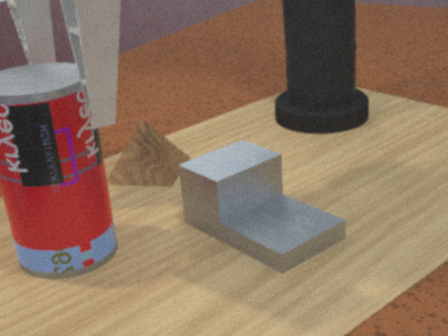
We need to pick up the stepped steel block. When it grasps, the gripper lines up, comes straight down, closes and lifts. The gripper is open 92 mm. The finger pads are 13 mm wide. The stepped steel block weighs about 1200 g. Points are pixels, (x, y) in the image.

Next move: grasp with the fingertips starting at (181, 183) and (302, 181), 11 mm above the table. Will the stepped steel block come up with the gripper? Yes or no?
No
